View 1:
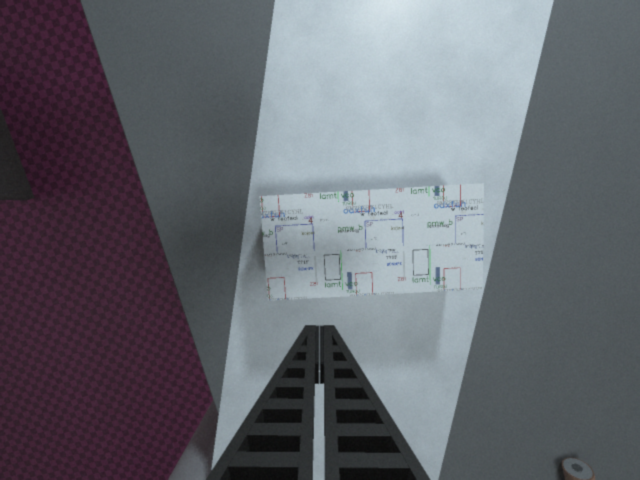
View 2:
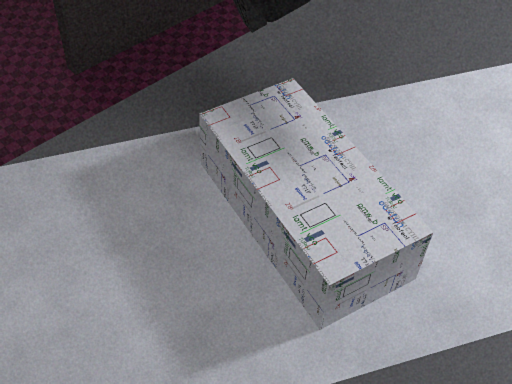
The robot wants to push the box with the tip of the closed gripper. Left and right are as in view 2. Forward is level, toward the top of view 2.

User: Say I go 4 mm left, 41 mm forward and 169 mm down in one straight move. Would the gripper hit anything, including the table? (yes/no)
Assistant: yes
